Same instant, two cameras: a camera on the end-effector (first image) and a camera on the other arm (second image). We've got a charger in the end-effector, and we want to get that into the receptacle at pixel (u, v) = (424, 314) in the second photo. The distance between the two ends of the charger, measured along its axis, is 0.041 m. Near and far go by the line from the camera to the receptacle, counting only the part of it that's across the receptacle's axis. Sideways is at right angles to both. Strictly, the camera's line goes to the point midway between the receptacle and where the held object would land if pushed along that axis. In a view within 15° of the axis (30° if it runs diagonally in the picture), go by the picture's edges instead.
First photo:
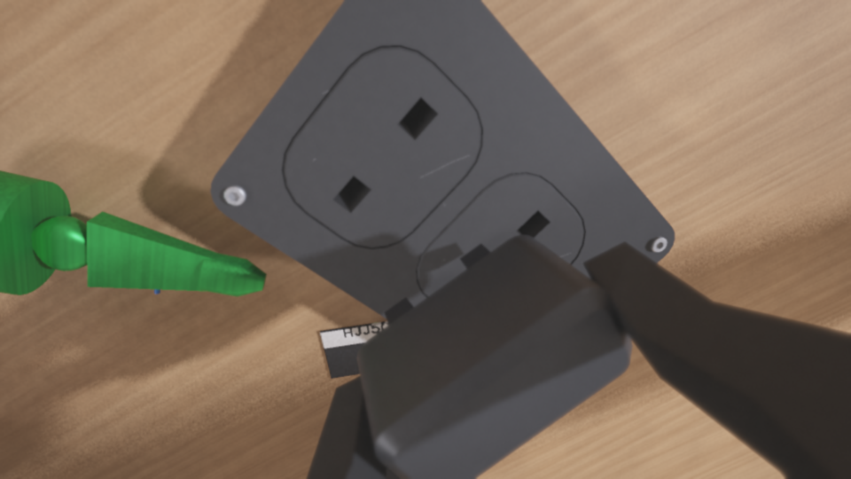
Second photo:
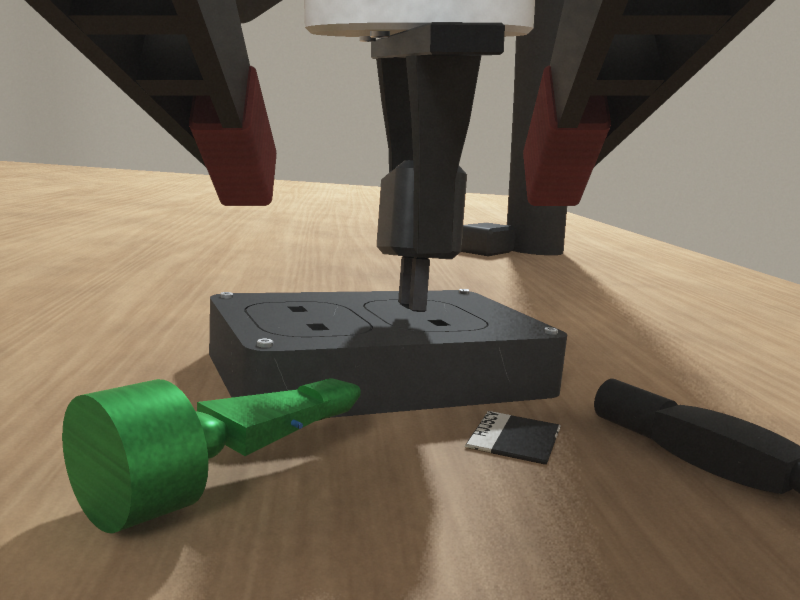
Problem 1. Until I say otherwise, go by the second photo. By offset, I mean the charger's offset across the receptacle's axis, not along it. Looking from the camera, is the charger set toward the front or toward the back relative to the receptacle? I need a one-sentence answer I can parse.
It is set toward the front.

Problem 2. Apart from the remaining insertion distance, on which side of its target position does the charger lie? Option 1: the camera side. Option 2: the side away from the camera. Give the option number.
1

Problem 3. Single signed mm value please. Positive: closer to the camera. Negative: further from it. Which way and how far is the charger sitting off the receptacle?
17

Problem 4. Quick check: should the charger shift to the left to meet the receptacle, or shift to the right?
It should shift to the right.

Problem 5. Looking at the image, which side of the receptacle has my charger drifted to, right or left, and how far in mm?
Left, 4 mm

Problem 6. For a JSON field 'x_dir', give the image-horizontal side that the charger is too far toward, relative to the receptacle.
left

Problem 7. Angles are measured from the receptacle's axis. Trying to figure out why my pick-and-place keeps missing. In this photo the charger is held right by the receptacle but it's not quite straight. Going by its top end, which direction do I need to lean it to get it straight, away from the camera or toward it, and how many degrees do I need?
Toward the camera, 9°

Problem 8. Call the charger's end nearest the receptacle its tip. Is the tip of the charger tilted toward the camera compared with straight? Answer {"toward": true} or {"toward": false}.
{"toward": true}
